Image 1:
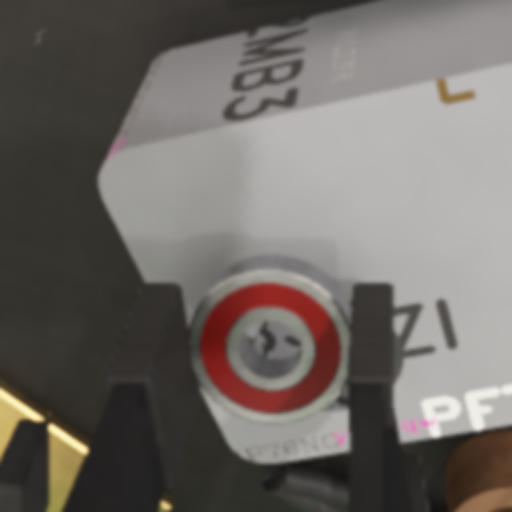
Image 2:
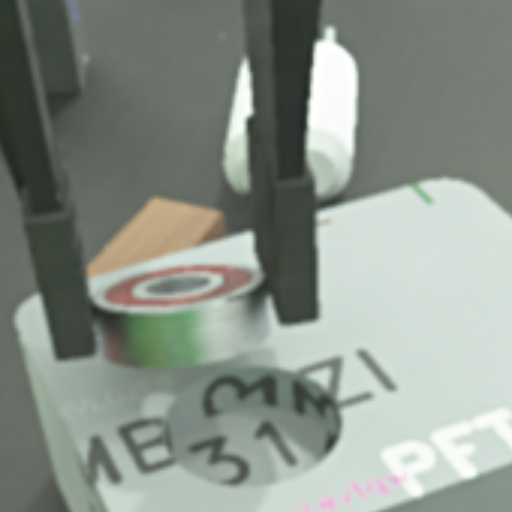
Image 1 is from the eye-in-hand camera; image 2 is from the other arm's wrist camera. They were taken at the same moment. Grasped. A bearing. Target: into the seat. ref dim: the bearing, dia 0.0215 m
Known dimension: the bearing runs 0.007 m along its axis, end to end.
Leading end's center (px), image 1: x=277, y=331
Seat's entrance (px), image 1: x=328, y=357
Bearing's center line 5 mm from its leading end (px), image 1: x=272, y=344
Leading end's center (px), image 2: x=186, y=339
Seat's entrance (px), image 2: x=252, y=423
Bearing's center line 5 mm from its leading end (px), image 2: x=180, y=299
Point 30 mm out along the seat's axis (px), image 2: x=234, y=202
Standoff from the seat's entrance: 6.2 mm
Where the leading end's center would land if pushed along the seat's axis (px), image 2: x=191, y=378
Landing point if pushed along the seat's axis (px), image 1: x=281, y=302
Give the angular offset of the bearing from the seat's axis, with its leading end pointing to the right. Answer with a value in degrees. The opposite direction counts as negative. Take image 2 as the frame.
2
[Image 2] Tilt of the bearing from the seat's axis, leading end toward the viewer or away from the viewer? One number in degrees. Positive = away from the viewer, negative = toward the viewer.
-20
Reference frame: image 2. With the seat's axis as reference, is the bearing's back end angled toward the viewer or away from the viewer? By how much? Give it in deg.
Away, 20°
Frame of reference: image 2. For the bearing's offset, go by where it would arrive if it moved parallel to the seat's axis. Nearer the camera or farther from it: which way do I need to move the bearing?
Nearer the camera.
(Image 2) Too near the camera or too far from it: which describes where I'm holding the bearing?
Too far from it.
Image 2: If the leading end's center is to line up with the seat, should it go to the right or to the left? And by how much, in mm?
Right, 7.1 mm
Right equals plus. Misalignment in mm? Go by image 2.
-7.1 mm
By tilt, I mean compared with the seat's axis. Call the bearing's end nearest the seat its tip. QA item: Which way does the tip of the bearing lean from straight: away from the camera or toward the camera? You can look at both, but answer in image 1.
The tip leans 19° away from the camera.
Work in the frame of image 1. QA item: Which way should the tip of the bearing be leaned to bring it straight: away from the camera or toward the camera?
The tip should be leaned 19° toward the camera.
